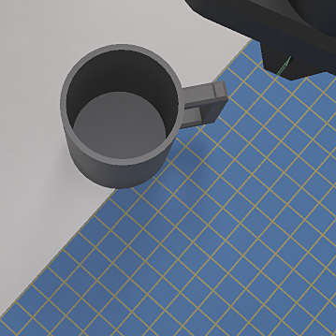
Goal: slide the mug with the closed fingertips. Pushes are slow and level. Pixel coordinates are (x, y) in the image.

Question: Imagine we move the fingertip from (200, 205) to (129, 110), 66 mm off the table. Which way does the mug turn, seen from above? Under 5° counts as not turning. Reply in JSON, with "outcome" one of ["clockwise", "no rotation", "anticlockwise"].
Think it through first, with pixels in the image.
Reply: In the image, it goes mostly up.
The center of mass is at (130, 122). Projected to the push's height, it's at (131, 113).
The push's line passes through the center of mass.
Pushing up, through the center of mass, slides it with almost no turn.
Answer: {"outcome": "no rotation"}
